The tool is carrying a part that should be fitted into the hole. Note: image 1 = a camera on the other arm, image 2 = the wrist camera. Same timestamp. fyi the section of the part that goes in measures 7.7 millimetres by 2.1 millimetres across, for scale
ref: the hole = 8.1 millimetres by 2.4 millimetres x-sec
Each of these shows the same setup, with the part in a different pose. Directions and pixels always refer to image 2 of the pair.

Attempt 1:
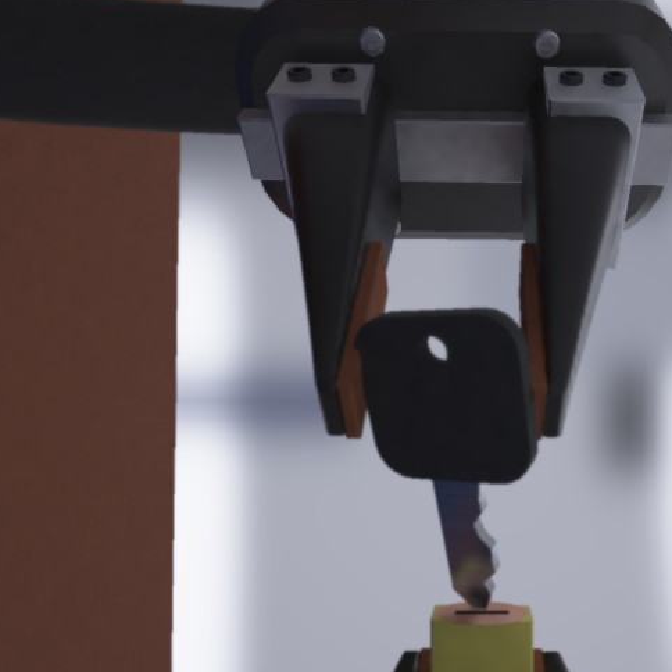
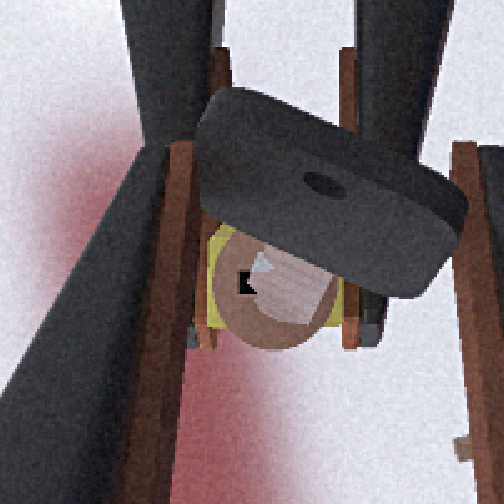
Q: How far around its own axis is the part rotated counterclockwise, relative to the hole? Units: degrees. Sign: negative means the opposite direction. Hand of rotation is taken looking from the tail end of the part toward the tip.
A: -24
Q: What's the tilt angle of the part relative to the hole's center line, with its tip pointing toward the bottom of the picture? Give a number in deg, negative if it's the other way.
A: 24
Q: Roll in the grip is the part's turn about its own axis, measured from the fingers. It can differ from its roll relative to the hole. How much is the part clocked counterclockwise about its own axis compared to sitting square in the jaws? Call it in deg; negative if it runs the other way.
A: -22

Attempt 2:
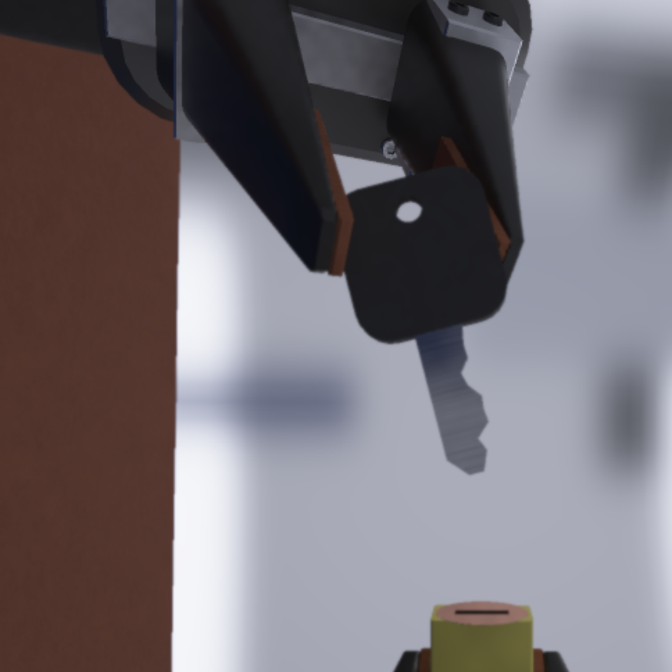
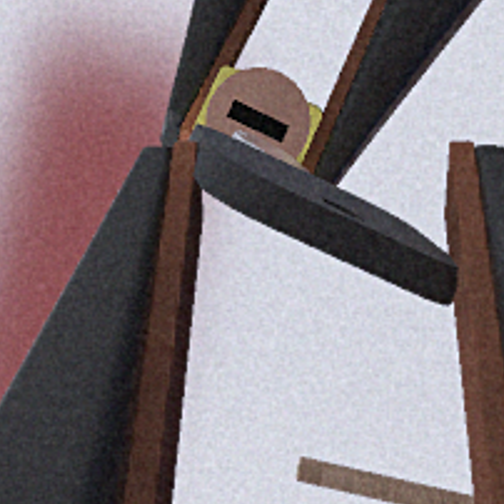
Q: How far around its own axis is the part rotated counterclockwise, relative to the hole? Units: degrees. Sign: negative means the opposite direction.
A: -1
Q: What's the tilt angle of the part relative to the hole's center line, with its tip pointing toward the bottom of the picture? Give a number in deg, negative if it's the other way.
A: -7
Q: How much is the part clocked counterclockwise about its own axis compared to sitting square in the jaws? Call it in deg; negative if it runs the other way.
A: -26

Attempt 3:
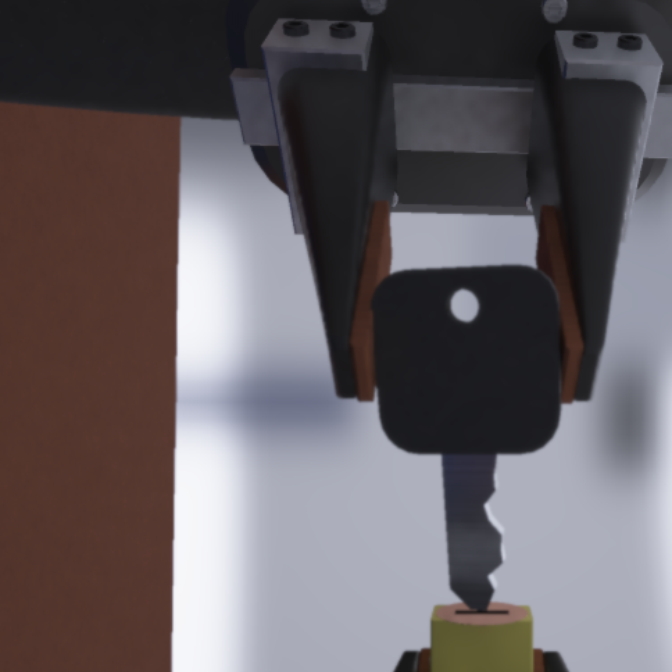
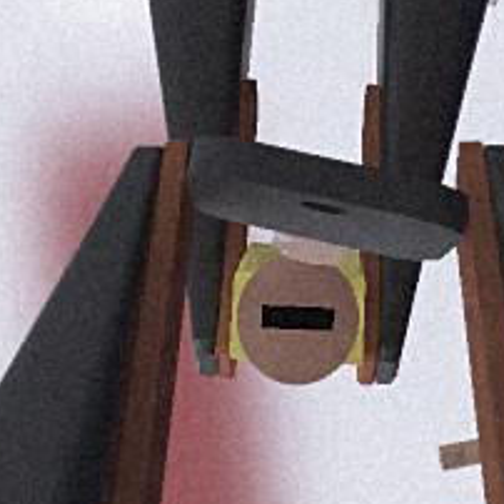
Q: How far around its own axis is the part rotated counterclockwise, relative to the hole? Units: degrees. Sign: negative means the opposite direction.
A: -9
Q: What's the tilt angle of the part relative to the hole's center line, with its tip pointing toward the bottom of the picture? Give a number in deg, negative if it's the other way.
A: 14
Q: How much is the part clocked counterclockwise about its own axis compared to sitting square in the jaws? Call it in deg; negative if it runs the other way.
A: -12

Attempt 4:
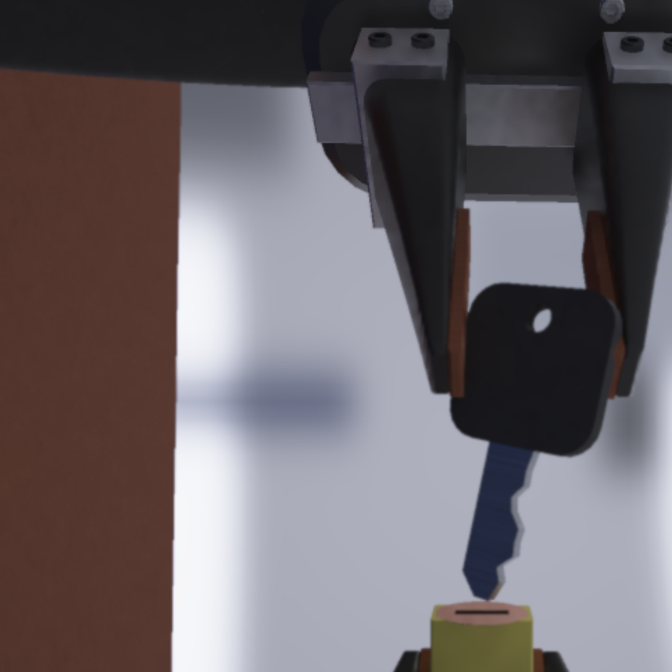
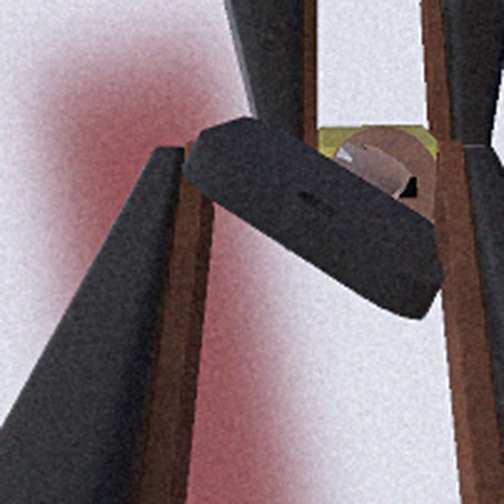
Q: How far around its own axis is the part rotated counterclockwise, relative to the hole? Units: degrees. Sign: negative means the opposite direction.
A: -30
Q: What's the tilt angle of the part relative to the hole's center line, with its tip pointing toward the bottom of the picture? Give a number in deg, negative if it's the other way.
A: 0
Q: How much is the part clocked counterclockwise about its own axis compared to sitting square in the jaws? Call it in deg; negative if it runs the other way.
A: -29

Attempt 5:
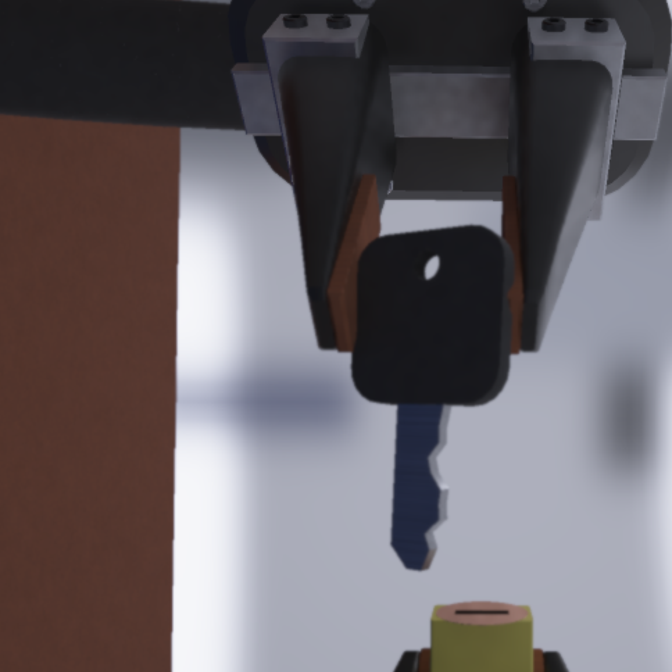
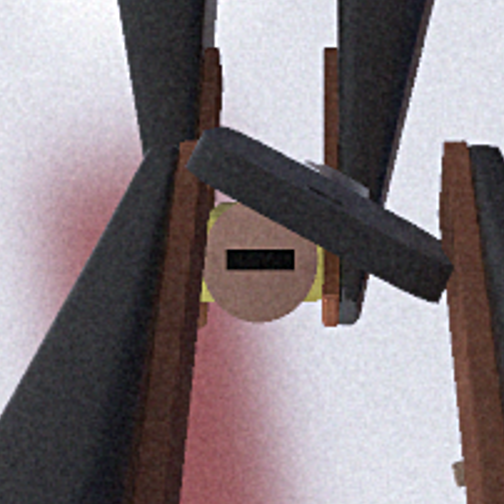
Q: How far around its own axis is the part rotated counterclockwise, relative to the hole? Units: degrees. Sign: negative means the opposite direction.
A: -27
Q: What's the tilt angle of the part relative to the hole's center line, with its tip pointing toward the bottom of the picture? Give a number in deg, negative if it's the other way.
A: -1
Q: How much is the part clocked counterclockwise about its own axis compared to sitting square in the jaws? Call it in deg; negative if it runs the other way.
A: -27
